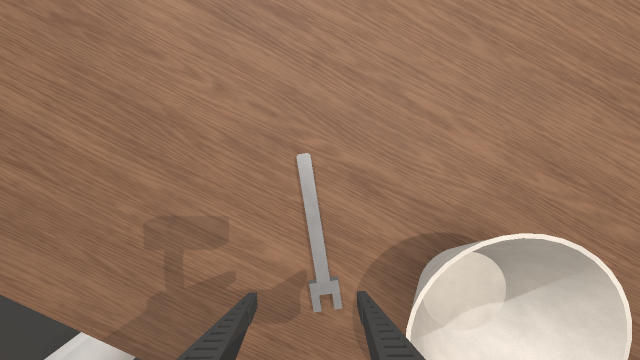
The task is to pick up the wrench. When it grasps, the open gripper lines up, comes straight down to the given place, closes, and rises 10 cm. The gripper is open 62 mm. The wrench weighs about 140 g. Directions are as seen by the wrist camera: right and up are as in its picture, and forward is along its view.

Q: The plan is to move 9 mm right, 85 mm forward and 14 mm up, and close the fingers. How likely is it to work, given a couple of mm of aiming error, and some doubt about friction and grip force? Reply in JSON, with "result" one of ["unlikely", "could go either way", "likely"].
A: {"result": "could go either way"}

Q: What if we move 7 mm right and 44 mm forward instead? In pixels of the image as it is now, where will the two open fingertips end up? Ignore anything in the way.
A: (280, 273) and (358, 272)

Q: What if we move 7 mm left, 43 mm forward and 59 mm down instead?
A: (262, 347) and (340, 347)
